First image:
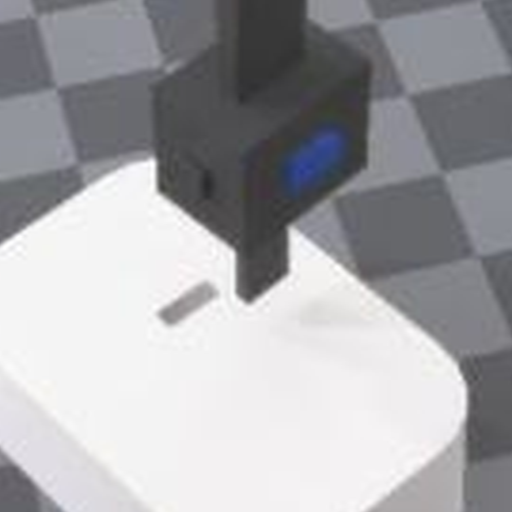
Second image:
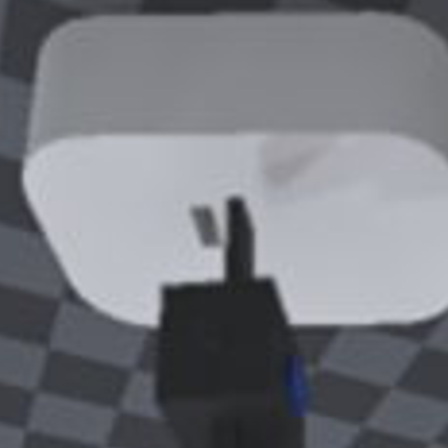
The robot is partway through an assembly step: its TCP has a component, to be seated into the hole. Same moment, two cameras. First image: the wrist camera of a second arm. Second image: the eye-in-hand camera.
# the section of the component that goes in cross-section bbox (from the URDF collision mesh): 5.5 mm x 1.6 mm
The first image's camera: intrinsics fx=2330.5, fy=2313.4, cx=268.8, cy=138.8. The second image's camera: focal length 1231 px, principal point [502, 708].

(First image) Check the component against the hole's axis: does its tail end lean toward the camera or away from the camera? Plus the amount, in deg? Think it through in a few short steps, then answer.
Tip at [263, 285]
30 mm back along its center line: [261, 48]
If it were straight, that would be at [247, 46]
The difference has a component of 2.4 px toward the camera
At about 8.61 px/mm, that's 2.4 / 8.61 = 0.3 mm
Its tail end leans asin(0.3 / 30) = 1° that way, so its tip points away from the camera
Final answer: Toward, 1°

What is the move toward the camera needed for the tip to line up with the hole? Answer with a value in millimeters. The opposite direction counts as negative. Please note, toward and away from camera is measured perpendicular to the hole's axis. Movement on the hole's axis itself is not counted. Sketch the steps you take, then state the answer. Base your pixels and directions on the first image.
The first image: tip at [263, 285], hole at [188, 303]
The second image: tip at [241, 214], hole at [206, 227]
Let g be the gap along the axis, d the offset away from the first image's camera, and s the offset to the right in the first image
s ≈ 6.8 mm
In the first image it looks 0.9 mm out along the axis: 0.64 g + 0.77 d - 0.02 s = 0.9
In the second image it looks -1.8 mm out along the axis: 0.77 g - 0.24 d - 0.59 s = -1.8
Solving: g = 2.6 mm, d = -0.8 mm
Final answer: -0.8

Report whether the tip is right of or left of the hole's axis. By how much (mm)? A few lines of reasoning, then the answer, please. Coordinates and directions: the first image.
Tip at [263, 285], hole at [188, 303]
Gap along the axis ≈ 2.6 mm
Pushed straight in, it lands at [264, 304]
Its miss has a component of 75.4 px right
Scale that way ≈ 11.06 px/mm
Offset = 75.4 / 11.06 = 6.8 mm
Final answer: Right, 6.8 mm

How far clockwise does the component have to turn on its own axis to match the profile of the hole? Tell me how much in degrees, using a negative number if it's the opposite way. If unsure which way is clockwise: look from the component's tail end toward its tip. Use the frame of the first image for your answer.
+3

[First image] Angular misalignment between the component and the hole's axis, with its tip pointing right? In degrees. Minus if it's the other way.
-2

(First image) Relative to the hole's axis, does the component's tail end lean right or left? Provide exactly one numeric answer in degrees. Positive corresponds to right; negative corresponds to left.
+2
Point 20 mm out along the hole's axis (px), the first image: [173, 152]
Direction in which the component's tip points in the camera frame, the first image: [0.00, 0.69, 0.73]
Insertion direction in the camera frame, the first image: [0.04, 0.69, 0.72]
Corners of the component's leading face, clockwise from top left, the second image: [226, 196], [242, 194], [256, 233], [240, 234]
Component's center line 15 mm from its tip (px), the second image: [237, 336]
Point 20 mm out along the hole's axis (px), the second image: [195, 388]
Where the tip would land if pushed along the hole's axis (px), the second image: [243, 194]

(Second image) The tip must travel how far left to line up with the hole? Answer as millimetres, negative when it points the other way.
+3.4
